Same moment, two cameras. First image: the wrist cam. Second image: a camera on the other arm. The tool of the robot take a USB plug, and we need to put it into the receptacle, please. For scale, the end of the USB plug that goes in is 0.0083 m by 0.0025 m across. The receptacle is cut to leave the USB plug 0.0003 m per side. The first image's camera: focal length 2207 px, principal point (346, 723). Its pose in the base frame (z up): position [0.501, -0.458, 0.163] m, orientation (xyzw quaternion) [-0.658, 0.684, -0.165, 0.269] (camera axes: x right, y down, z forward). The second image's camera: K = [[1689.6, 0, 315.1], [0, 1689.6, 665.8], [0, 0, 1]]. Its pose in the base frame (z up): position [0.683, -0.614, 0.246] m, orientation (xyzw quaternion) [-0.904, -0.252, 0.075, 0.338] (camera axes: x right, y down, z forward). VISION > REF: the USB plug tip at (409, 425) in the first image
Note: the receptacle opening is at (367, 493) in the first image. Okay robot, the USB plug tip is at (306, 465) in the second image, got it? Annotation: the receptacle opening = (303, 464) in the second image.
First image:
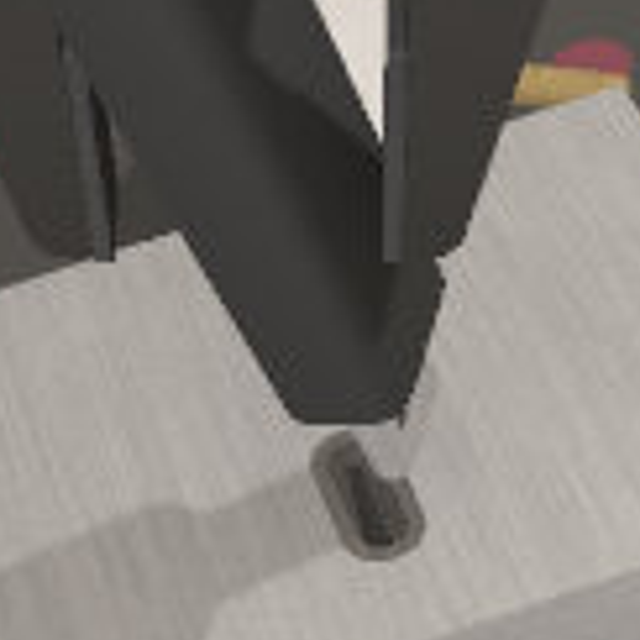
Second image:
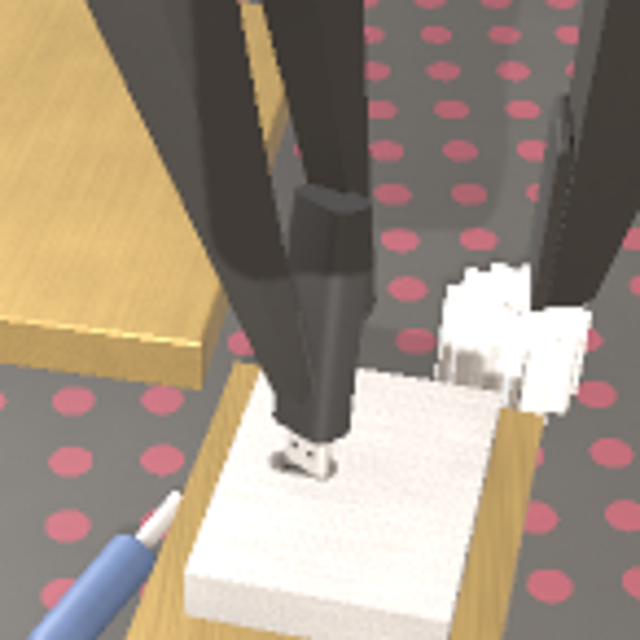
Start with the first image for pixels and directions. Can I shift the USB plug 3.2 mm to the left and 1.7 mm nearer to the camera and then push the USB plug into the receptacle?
Not yet. Tilt the USB plug's back end 12° to the right, pivoting on its tip. Turn it 34° anticlockwise, as seen from its back end. Then make that move, and guide it straight in.
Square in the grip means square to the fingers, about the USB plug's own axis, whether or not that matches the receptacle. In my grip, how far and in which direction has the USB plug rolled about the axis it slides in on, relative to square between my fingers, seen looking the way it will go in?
16° clockwise
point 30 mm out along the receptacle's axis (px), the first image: (278, 82)
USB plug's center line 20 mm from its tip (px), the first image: (282, 187)
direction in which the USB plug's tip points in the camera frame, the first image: [0.35, 0.50, 0.79]
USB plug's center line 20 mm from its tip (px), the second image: (318, 347)
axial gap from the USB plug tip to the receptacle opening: 3.2 mm
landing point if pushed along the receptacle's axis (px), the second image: (306, 480)
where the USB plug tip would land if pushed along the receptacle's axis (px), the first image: (415, 462)
